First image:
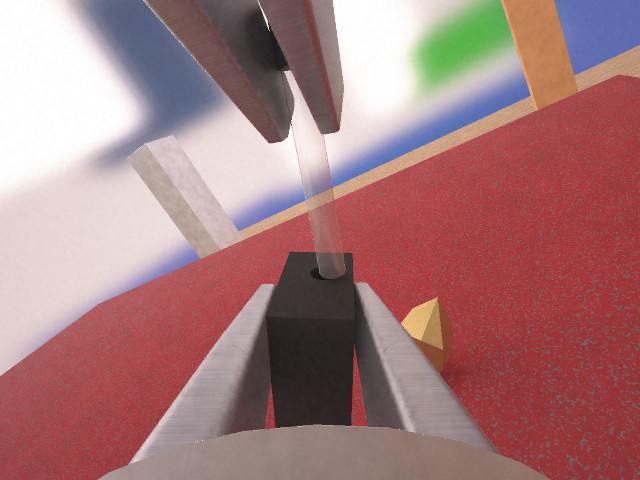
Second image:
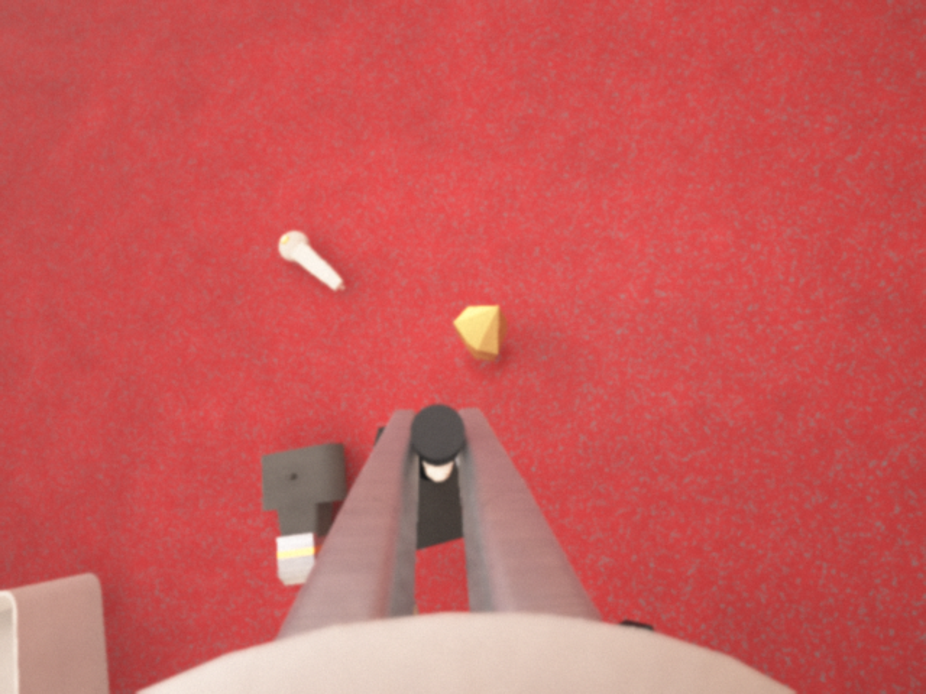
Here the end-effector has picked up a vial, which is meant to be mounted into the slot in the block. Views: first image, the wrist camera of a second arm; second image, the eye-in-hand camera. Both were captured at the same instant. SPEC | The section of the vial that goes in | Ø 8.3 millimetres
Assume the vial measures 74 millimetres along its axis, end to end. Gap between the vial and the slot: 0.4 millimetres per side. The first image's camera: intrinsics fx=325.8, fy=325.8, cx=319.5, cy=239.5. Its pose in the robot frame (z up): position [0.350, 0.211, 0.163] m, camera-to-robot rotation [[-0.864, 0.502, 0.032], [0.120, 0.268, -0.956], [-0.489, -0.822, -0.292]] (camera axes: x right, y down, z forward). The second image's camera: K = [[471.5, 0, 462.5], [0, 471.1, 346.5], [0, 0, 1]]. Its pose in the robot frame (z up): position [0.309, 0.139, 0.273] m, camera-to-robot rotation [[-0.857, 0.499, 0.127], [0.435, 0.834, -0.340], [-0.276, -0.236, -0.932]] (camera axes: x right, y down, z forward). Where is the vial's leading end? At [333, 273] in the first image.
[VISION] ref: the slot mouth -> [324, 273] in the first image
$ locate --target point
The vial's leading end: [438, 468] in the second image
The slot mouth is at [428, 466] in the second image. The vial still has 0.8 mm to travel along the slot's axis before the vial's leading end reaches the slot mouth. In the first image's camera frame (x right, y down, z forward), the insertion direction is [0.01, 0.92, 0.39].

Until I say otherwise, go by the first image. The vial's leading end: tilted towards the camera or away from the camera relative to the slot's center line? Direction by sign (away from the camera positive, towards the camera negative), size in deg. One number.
-2.3
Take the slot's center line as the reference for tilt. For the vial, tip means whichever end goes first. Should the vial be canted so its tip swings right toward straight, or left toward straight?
Left
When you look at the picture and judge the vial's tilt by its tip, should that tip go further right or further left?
The tip should go further left.
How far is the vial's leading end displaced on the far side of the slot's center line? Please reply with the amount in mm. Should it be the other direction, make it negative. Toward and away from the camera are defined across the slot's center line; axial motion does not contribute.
-1.6
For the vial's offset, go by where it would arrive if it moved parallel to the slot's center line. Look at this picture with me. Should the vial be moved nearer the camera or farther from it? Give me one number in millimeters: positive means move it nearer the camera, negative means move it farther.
-1.6 mm
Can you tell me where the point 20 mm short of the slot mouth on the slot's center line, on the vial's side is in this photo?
[323, 214]
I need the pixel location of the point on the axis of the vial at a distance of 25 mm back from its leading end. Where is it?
[319, 196]
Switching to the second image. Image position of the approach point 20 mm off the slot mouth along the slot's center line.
[438, 459]
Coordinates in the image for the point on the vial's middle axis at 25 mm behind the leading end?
[438, 460]
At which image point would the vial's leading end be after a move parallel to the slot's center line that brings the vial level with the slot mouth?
[438, 468]
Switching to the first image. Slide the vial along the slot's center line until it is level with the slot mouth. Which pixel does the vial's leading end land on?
[332, 275]
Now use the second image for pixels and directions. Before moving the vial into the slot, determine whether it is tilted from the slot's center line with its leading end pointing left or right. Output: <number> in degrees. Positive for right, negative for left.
9.5
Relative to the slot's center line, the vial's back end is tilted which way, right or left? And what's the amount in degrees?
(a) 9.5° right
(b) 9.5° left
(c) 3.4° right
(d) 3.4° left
b
